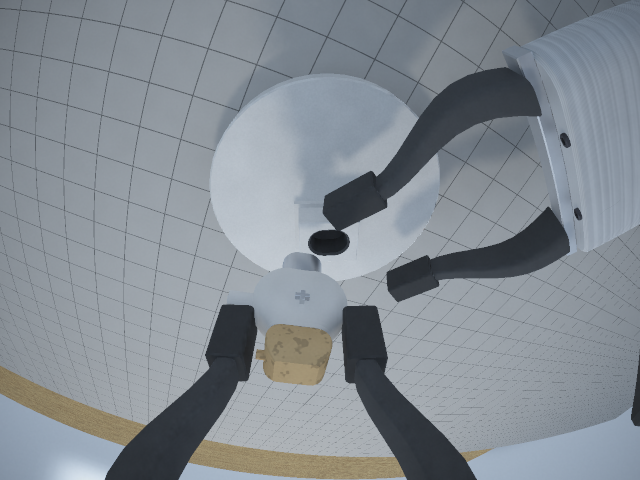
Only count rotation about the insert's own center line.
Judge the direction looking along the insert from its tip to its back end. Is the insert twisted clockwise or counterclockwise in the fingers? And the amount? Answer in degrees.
counterclockwise, 9°
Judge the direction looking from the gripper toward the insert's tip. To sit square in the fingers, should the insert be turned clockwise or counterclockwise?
counterclockwise
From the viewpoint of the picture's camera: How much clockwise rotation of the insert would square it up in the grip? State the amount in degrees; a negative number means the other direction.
-9
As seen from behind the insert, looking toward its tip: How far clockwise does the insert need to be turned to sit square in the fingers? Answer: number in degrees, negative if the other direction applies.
-9
